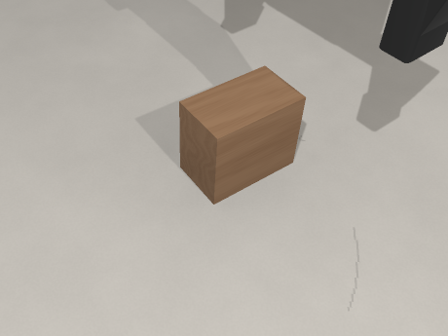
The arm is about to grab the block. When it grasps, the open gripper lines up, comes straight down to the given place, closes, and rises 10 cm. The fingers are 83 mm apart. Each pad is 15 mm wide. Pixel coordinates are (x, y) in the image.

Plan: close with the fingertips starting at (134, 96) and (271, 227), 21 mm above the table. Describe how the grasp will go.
It's held firmly, and lifts cleanly.
